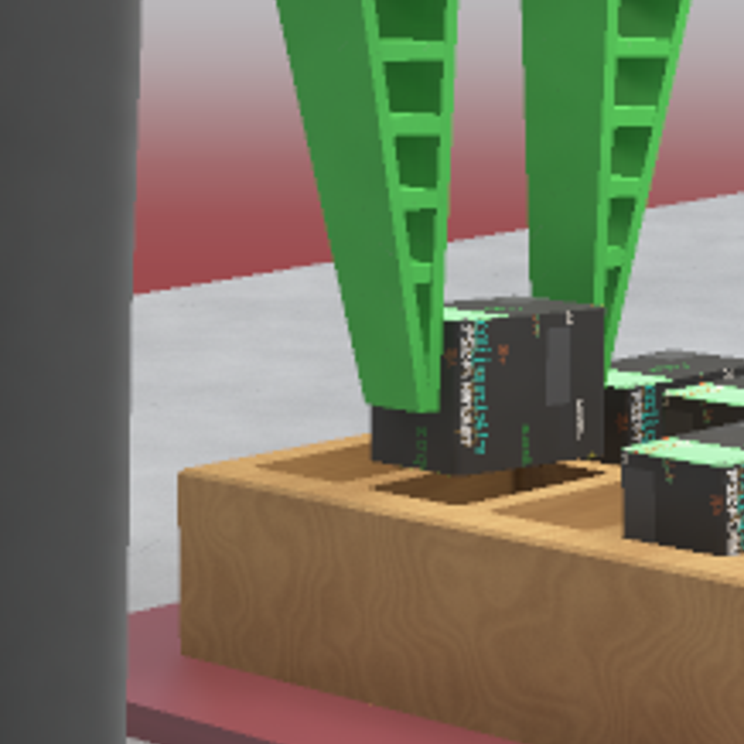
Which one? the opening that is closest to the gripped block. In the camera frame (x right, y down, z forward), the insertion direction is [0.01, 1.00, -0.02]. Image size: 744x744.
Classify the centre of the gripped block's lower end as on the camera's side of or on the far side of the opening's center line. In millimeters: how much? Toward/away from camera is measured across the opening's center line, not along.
Unclear from this view: probably between 10.0 mm to the camera's side and 4.0 mm to the far side. I'd look again from closer, or from another side.
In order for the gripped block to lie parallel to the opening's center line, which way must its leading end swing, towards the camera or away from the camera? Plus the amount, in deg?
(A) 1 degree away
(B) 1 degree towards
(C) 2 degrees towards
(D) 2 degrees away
D
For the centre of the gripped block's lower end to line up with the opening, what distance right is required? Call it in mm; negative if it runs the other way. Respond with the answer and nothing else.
0.0
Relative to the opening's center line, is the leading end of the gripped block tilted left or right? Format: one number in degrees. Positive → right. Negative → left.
-2
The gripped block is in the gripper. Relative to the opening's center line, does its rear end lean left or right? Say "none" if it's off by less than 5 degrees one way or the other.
none
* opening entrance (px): (488, 480)
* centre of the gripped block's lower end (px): (487, 458)
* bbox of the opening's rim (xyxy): [362, 455, 612, 506]
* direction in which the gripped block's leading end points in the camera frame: [-0.02, 1.00, -0.05]
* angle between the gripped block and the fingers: 0 degrees
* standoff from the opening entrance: 4.0 mm
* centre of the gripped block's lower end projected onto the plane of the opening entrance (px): (488, 480)
